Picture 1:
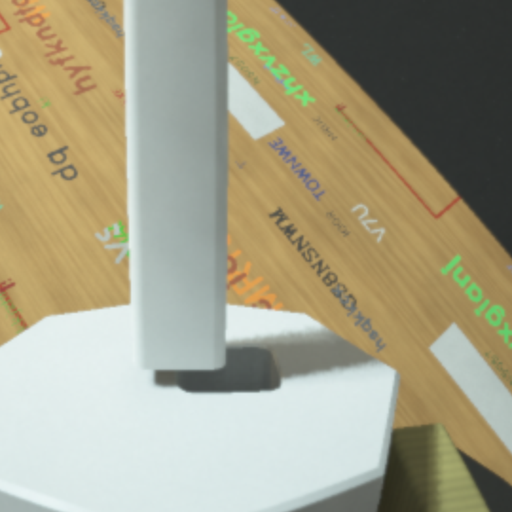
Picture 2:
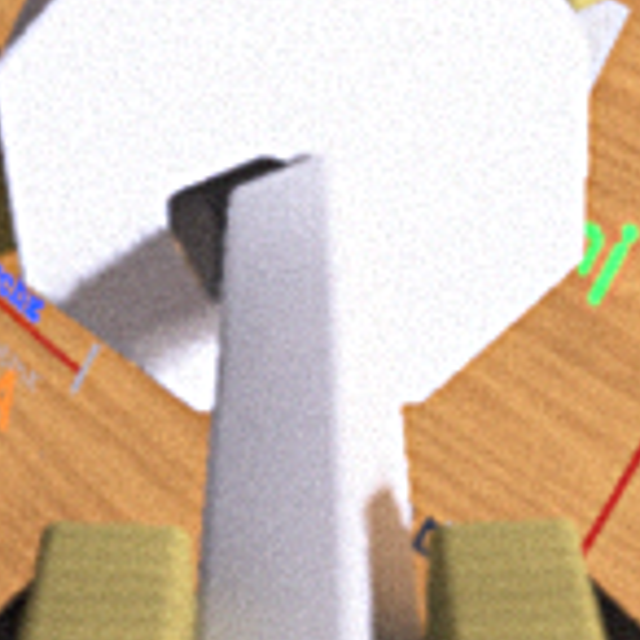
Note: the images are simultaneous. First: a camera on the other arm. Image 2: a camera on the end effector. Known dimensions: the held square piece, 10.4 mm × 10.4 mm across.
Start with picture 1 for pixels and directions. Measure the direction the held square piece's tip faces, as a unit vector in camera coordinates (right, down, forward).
[0.01, 0.98, 0.18]

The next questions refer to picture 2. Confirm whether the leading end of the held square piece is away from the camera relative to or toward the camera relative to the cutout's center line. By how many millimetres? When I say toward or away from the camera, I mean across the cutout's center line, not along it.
2.7 mm toward

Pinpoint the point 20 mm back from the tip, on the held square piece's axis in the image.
(307, 355)

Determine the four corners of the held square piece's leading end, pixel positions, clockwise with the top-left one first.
(223, 192), (338, 147), (387, 247), (276, 290)

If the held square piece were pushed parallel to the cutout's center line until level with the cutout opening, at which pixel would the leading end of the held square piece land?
(306, 205)

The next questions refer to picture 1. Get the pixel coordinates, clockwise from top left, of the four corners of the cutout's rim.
(178, 346), (270, 344), (284, 389), (179, 392)

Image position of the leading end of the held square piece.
(179, 349)

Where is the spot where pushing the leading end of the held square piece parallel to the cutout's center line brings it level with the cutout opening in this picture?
(179, 367)

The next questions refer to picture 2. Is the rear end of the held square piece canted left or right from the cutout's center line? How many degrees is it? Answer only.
0°

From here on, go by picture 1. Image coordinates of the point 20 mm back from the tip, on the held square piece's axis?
(178, 183)

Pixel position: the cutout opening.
(228, 366)

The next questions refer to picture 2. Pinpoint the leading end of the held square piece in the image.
(306, 220)

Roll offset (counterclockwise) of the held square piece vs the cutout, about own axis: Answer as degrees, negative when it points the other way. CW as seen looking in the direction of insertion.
-1

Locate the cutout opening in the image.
(245, 231)

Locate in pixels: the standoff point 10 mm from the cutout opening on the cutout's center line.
(241, 293)

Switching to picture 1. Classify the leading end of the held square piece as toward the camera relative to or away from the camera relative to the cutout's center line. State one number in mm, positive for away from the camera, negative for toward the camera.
-0.3

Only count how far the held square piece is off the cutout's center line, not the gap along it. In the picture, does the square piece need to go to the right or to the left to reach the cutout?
It needs to go to the right.
